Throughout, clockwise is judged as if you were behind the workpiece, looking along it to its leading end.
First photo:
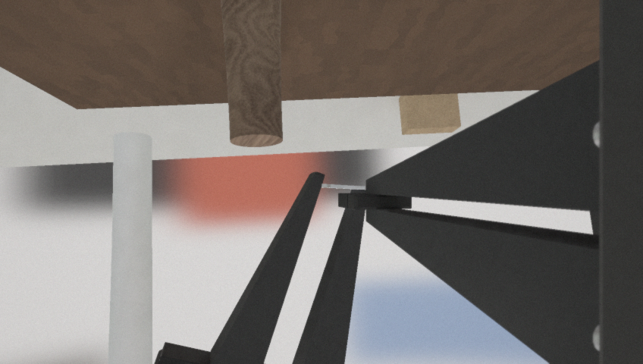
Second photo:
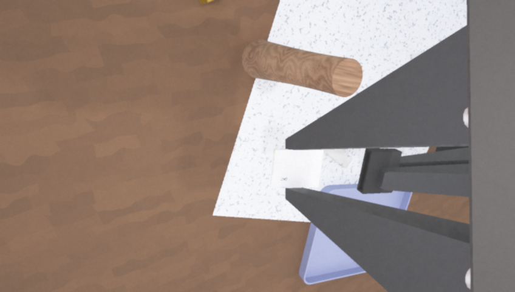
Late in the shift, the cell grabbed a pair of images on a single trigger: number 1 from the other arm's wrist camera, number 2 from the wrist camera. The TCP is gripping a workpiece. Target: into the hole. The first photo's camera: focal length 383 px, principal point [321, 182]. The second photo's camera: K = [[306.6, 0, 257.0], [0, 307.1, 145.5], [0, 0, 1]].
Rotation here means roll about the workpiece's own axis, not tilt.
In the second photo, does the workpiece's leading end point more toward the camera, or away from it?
away
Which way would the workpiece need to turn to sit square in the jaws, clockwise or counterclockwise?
counterclockwise
